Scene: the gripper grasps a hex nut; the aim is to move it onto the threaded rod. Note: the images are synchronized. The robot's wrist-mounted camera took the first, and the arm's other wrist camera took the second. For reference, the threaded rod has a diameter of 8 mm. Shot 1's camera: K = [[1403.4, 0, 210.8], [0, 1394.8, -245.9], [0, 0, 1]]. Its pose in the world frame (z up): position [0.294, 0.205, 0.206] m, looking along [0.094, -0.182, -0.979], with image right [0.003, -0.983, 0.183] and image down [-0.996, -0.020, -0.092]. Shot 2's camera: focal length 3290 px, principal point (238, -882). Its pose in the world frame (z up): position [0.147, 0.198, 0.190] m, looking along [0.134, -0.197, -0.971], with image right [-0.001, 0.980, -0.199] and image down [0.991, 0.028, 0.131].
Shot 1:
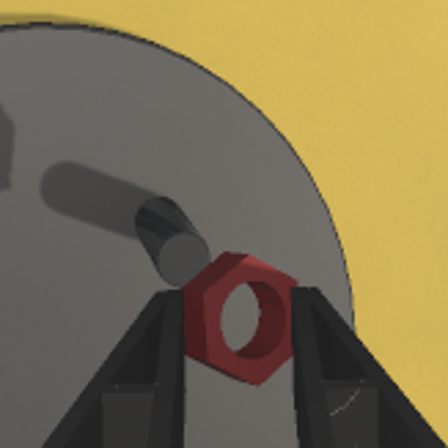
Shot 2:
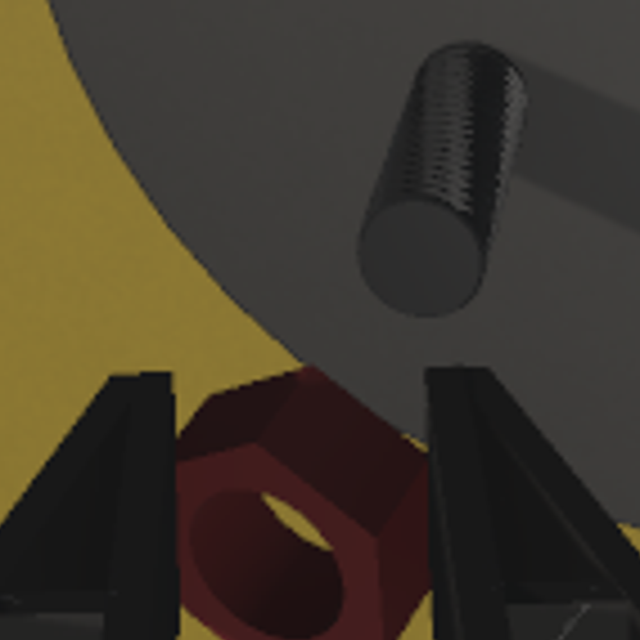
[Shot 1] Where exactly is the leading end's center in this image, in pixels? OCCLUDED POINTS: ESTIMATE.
(227, 314)

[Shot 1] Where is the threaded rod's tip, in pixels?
(183, 260)

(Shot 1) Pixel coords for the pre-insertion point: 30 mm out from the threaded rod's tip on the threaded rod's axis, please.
(224, 326)

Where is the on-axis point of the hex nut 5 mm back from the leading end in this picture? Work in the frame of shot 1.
(246, 318)

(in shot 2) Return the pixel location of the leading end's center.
(325, 480)

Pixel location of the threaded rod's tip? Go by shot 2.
(420, 259)

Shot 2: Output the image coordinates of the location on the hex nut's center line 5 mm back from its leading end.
(282, 542)

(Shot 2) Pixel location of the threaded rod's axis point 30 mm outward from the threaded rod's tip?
(333, 535)

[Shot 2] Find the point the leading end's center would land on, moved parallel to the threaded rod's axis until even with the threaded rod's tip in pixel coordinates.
(398, 255)

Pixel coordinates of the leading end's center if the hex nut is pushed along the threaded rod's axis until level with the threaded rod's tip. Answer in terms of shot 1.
(192, 260)

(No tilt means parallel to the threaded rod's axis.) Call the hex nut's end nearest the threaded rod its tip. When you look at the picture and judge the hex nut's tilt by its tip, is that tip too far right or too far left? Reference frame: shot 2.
The tip is too far right.

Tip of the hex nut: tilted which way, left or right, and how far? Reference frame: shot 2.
13° to the right

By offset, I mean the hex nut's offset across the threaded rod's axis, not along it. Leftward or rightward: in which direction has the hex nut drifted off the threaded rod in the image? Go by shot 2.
Leftward

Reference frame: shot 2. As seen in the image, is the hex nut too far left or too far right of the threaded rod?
Too far left

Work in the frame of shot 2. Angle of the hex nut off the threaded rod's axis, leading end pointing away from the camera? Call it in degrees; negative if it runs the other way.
-14

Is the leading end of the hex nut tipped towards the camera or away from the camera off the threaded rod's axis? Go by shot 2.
Towards
